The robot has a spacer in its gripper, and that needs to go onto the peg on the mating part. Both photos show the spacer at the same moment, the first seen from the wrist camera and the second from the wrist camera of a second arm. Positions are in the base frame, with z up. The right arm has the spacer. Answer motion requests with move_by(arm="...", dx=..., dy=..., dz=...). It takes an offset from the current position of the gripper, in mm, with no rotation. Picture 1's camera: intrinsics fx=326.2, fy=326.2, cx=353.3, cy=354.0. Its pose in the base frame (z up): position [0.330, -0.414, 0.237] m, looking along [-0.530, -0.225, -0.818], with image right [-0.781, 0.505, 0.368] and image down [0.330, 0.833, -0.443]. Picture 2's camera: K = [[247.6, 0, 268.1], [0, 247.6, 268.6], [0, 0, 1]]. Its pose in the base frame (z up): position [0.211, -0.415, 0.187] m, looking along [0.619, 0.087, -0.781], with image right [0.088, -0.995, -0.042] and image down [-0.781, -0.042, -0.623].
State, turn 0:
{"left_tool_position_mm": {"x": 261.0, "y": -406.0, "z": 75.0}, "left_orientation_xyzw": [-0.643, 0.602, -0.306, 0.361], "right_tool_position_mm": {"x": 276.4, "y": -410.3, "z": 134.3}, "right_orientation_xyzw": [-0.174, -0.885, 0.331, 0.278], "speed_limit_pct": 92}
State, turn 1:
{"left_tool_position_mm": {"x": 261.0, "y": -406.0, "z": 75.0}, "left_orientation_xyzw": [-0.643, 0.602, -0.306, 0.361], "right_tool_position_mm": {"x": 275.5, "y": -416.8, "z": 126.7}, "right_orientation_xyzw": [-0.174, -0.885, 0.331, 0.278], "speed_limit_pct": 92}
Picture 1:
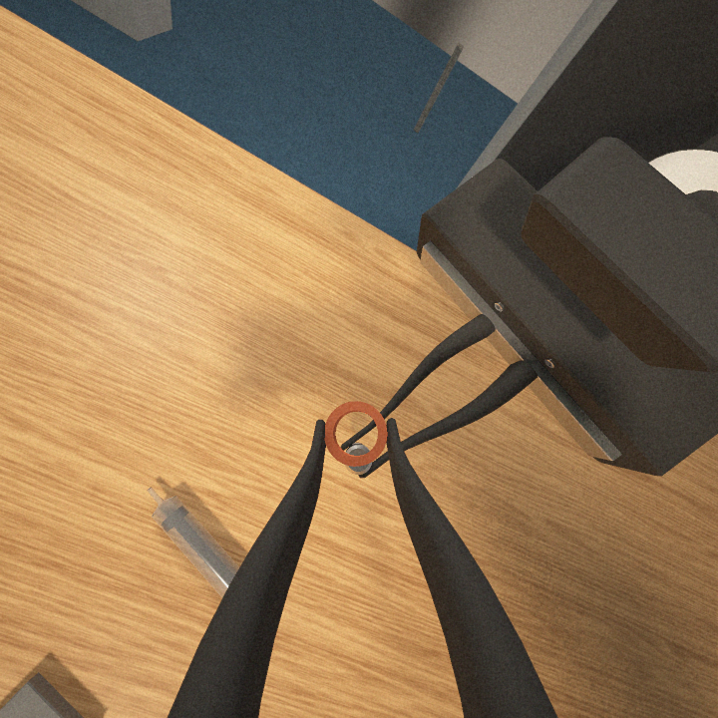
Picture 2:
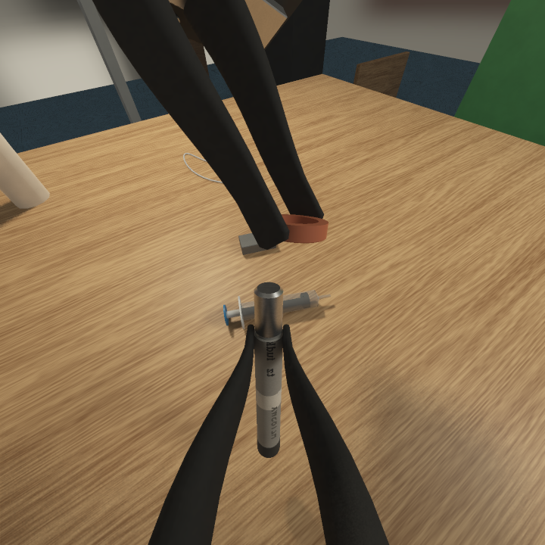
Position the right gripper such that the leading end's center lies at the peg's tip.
move_by(arm="right", dx=-6.3, dy=9.5, dz=-24.4)
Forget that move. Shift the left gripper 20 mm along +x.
move_by(arm="left", dx=20.0, dy=0.0, dz=0.0)
